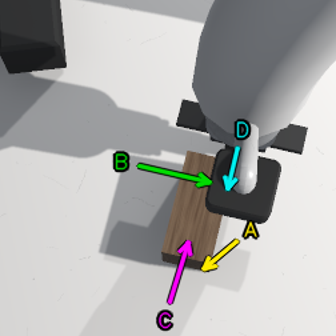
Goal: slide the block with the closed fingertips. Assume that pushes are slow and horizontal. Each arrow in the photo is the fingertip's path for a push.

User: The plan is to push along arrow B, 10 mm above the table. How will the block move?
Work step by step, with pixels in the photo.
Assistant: The push goes from (139, 165) to (209, 182).
In the photo, it goes mostly right.
The center of mass is at (198, 212).
The push's line passes above the center of mass.
Pushing right, above the center of mass, turns it clockwise.
Answer: It slides, and turns clockwise by about 35° (seen from above).
